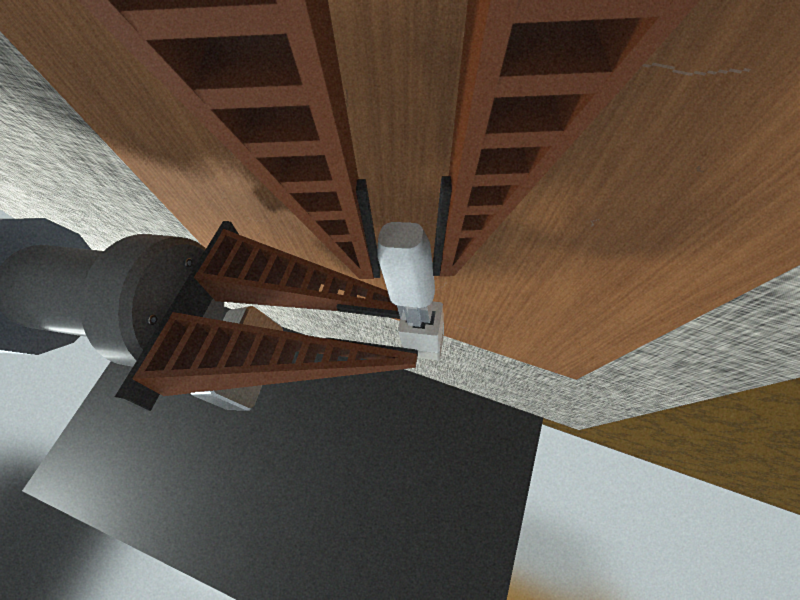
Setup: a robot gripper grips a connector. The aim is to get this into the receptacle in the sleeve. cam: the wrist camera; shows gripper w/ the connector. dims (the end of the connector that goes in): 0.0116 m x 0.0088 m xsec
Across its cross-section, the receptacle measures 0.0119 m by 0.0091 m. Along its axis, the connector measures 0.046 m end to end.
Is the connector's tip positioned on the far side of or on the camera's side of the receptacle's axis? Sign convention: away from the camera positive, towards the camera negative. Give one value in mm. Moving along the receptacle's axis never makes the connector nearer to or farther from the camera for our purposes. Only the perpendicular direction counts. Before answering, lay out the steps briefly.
Tip at (416, 314), receptacle at (420, 316)
Gap along the axis ≈ 9.3 mm
Pushed straight in, it lands at (418, 326)
Its miss has a component of 8.9 px towards the camera
Scale that way ≈ 2.06 px/mm
Offset = 8.9 / 2.06 = 4.3 mm
So: -4.3
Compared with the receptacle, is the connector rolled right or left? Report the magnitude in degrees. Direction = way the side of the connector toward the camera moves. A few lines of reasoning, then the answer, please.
Across its tip, its midline runs from (402, 312) to (431, 315)
Matched to the receptacle, that would run from (402, 313) to (431, 315)
So it's rolled about 1° left
So: Left, 1 degree
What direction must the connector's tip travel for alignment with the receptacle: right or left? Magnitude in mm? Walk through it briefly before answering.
Tip at (416, 314), receptacle at (420, 316)
Gap along the axis ≈ 9.3 mm
Pushed straight in, it lands at (418, 326)
Its miss has a component of 3.3 px left
Scale that way ≈ 2.39 px/mm
Offset = 3.3 / 2.39 = 1.4 mm
So: Right, 1.4 mm
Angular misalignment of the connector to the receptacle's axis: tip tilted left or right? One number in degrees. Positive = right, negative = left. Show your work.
Tip at (416, 314)
30 mm back along its center line: (407, 267)
If it were straight, that would be at (409, 266)
The difference has a component of 2.0 px left
At about 3.05 px/mm, that's 2.0 / 3.05 = 0.7 mm
Its tail end leans asin(0.7 / 30) = 1° that way, so its tip points right
So: +1
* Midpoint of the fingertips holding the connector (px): (406, 272)
